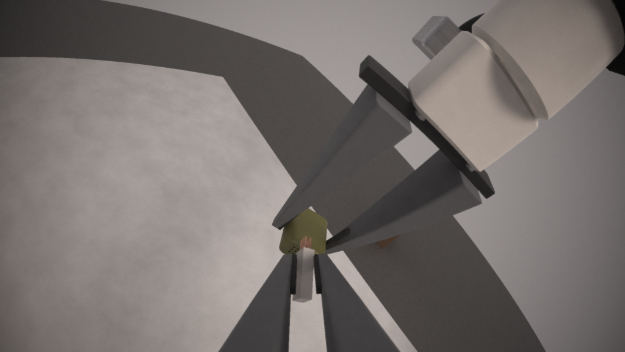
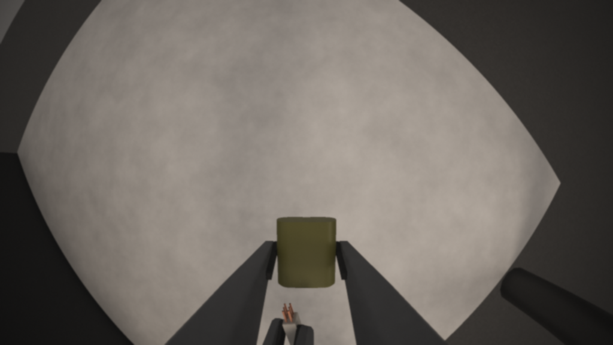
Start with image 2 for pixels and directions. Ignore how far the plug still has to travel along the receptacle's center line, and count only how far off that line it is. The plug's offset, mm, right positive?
-4.0 mm

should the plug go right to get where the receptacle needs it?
yes

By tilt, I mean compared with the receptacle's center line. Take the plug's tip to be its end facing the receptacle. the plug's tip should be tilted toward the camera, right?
no

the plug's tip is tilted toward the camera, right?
yes

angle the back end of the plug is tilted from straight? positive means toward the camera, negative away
-11.2°

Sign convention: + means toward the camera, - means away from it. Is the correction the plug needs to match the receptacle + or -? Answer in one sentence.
The correction is -.

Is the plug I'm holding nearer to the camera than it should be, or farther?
It's nearer than it should be.

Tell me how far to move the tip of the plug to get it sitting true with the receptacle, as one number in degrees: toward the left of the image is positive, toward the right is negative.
-12.3°

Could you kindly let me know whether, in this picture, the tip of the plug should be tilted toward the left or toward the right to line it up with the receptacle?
The tip should be tilted toward the right.

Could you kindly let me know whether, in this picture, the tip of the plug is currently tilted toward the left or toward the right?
The tip is tilted toward the left.
